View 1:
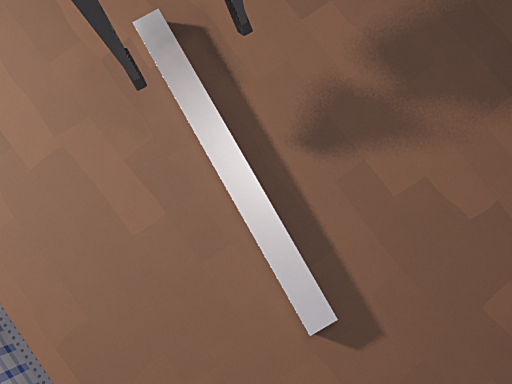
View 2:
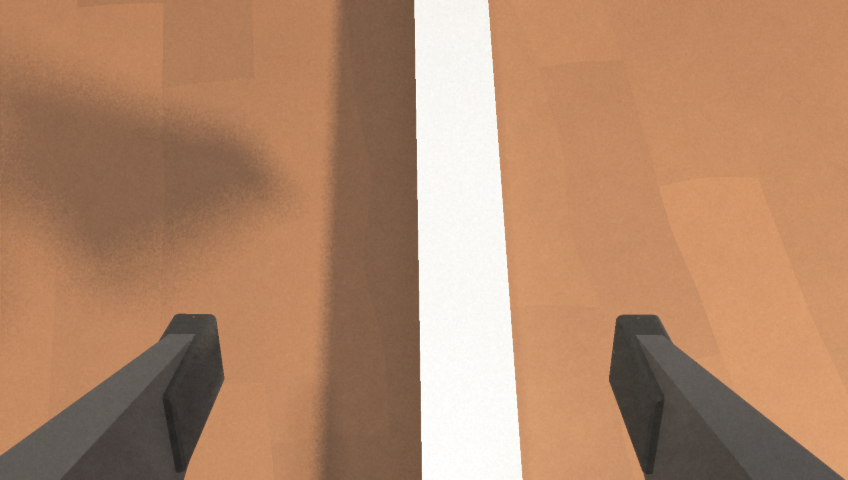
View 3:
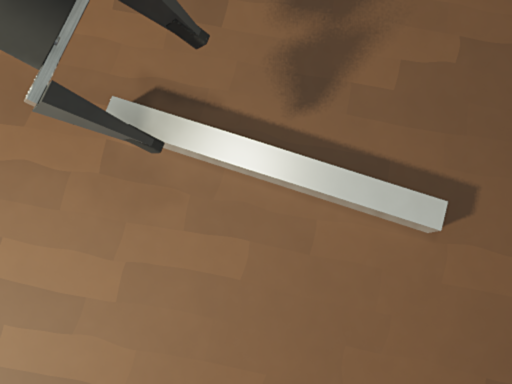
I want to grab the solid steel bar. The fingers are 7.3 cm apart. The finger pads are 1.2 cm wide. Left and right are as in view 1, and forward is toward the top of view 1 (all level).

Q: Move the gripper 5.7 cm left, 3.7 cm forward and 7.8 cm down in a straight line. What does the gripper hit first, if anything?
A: The table
